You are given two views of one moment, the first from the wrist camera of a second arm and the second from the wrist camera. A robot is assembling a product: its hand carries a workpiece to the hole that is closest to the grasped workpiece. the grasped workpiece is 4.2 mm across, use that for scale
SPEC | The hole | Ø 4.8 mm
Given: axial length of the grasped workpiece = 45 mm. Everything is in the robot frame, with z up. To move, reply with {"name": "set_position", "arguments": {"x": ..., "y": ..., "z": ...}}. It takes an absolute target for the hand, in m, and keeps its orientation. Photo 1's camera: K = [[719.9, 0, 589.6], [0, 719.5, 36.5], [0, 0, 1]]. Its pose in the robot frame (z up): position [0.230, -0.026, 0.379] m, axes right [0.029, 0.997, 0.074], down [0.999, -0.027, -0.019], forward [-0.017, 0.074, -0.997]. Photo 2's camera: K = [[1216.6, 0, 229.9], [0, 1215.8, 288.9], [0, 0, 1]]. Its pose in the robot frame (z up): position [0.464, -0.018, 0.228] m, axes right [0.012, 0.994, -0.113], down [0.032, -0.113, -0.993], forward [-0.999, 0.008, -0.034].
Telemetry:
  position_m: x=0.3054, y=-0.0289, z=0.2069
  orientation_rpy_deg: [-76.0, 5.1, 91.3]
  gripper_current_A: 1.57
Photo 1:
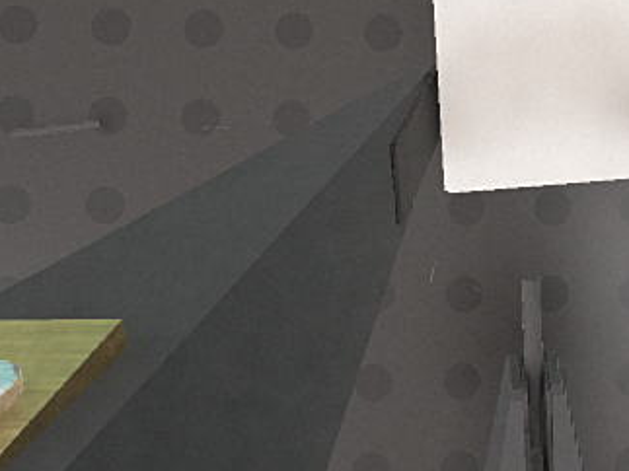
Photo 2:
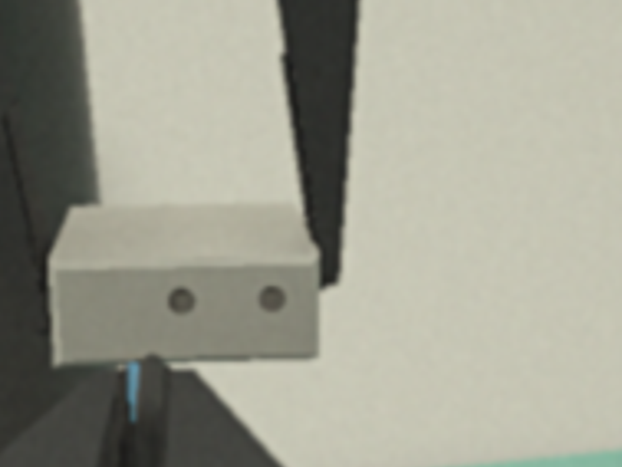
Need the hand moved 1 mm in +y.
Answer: {"name": "set_position", "arguments": {"x": 0.3054, "y": -0.0279, "z": 0.2069}}

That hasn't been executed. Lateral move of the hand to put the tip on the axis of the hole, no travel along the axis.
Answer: {"name": "set_position", "arguments": {"x": 0.3059, "y": -0.0243, "z": 0.2090}}
